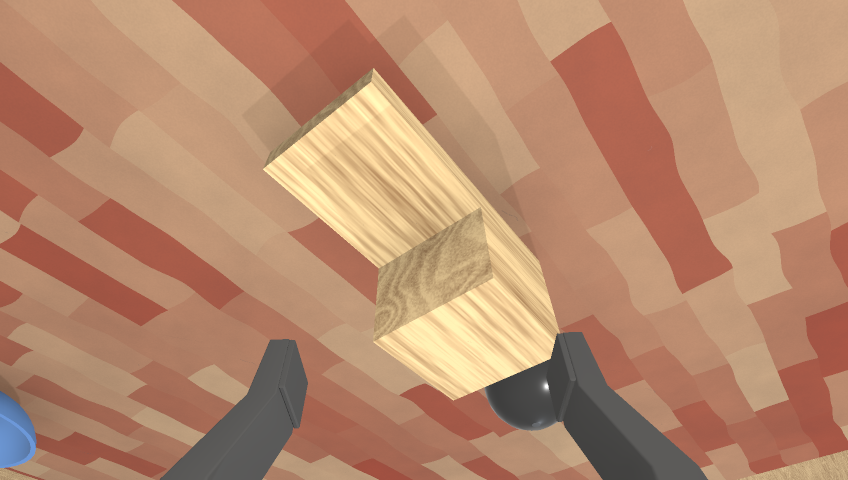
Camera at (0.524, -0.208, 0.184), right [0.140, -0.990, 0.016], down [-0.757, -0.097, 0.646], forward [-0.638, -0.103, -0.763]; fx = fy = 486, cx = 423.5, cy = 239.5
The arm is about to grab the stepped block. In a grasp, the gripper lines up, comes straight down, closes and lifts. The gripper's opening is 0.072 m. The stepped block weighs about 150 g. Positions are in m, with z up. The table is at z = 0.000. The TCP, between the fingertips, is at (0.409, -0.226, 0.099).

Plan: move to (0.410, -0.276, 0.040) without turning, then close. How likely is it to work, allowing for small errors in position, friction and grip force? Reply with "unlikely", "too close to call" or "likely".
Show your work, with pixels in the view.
Open fingertips: (459, 242) and (642, 237)
Their height above the table: 0.040 m
Way in: clear.
The fingers overlap it by 0.018 m from their tips.
They only catch its edge, so the first finger pushes it aside.
Answer: unlikely

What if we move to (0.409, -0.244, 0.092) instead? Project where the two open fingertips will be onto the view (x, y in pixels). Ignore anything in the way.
(366, 347) and (602, 341)

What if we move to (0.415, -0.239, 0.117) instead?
(341, 410) and (621, 403)
